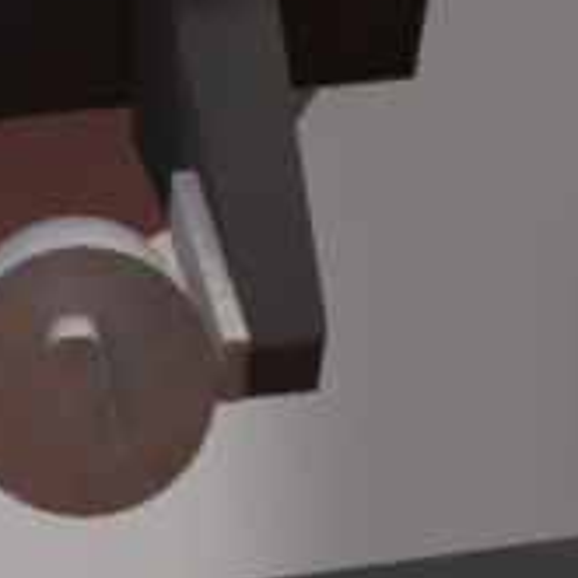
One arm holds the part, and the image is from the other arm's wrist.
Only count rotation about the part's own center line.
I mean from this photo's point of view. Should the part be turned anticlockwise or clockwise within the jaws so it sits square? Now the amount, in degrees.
7° clockwise
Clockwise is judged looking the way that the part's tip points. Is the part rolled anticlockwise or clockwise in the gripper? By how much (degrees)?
7° clockwise
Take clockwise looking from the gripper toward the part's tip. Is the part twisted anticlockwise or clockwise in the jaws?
clockwise
